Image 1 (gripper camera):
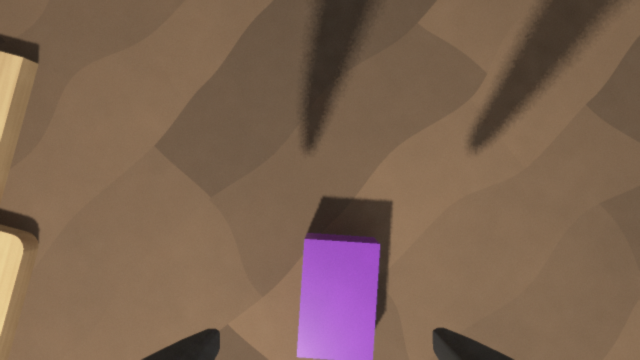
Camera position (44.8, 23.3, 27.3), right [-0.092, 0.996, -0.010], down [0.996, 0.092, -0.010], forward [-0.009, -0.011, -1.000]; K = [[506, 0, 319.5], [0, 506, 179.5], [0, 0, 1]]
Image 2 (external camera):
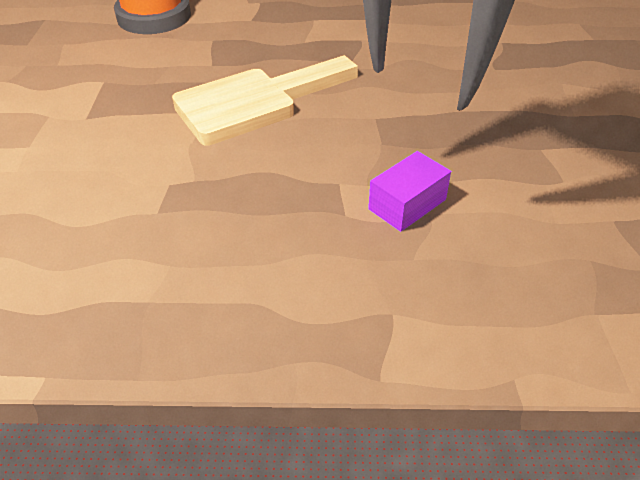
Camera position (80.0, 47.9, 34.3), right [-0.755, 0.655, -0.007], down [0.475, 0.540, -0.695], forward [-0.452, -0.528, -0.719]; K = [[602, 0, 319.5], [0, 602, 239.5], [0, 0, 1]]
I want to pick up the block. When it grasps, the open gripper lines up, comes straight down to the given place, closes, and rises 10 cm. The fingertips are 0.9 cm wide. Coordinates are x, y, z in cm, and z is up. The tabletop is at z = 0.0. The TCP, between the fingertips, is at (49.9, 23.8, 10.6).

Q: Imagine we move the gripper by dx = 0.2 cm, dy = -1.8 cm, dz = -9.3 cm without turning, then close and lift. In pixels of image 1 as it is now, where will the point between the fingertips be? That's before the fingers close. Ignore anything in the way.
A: (290, 286)

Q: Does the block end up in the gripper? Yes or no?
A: No

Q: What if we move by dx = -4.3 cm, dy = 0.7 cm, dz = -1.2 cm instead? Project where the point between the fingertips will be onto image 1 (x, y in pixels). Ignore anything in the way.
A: (357, 211)

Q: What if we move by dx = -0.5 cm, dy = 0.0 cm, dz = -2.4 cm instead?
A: (327, 307)

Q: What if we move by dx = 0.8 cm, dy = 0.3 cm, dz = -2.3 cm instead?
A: (332, 342)

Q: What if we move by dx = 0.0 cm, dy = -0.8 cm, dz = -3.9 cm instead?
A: (305, 308)
